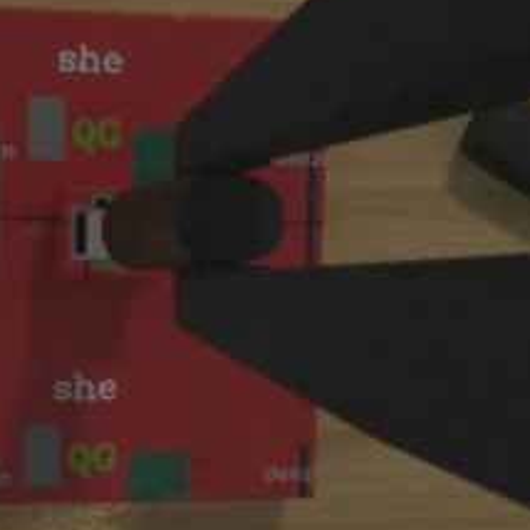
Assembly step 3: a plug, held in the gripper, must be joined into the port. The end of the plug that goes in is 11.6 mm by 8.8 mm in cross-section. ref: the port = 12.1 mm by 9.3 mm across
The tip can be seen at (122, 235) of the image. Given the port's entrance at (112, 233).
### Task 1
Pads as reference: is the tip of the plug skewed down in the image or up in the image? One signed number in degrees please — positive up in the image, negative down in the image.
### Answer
0

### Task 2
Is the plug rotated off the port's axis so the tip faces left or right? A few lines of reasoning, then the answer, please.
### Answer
Tip at (122, 235)
30 mm back along its center line: (190, 224)
If it were straight, that would be at (152, 242)
The difference has a component of 39.1 px right
At about 7.47 px/mm, that's 39.1 / 7.47 = 5.2 mm
Its back end leans asin(5.2 / 30) = 10° that way, so its tip points left
Answer: Left

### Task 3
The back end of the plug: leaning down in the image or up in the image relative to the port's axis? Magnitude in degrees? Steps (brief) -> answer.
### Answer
Tip at (122, 235)
30 mm back along its center line: (190, 224)
If it were straight, that would be at (152, 242)
The difference has a component of 17.9 px up in the image
At about 7.59 px/mm, that's 17.9 / 7.59 = 2.4 mm
Its back end leans asin(2.4 / 30) = 5° that way, so its tip points down in the image
Answer: Up, 5°
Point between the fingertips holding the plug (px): (185, 226)
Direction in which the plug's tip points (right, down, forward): [-0.32, 0.00, 0.95]
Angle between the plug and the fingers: 0°

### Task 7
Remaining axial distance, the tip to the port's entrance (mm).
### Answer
Can't tell exactly from nearly end-on: roughly 2 to 24 mm. A side view would settle it.
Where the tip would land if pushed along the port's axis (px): (112, 232)
